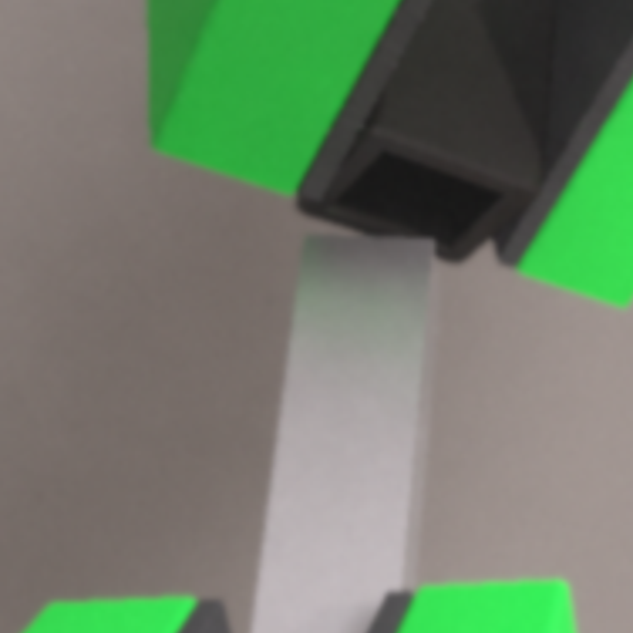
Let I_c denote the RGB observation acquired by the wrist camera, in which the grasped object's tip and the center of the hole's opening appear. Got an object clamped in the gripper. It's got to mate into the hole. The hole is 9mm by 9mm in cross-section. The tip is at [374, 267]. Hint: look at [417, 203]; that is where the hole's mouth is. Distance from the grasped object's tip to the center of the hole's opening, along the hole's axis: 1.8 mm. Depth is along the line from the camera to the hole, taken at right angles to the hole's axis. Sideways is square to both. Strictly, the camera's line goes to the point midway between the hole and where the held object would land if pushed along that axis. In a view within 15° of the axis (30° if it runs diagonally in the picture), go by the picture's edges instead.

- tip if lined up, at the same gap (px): [415, 224]
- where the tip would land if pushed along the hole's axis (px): [377, 247]
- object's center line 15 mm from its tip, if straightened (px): [350, 453]

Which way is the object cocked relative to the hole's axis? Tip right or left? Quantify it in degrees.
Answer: 1° left

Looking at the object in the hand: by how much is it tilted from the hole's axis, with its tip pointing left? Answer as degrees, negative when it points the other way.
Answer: 1

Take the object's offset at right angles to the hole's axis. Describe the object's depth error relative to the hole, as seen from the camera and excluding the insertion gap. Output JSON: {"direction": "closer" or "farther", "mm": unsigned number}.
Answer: {"direction": "farther", "mm": 6.7}

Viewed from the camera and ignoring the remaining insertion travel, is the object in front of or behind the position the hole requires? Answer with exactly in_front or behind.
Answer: behind
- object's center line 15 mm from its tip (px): [354, 453]

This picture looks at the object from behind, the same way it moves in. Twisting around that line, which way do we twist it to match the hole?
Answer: Clockwise.

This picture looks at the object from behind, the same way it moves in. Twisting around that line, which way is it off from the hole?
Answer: Counterclockwise.
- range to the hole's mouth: 13.5 cm

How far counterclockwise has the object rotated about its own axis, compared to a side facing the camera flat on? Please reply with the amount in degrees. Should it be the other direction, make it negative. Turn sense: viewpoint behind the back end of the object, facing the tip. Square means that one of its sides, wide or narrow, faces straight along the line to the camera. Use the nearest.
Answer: 8
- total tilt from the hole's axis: 1°
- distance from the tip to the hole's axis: 7.1 mm
